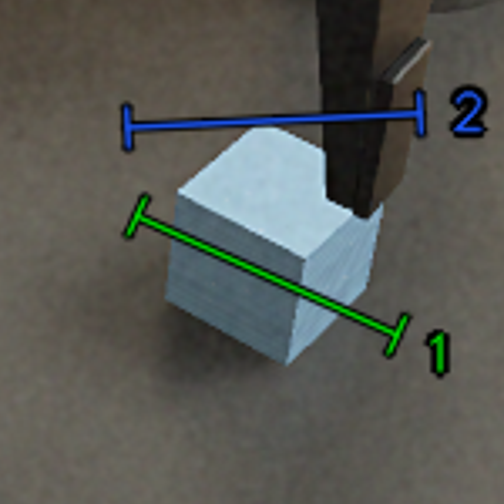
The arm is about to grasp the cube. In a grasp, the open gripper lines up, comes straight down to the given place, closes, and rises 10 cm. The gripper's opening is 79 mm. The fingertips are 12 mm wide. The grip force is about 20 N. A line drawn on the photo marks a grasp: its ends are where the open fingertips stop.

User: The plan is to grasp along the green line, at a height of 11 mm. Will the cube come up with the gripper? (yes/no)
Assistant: yes
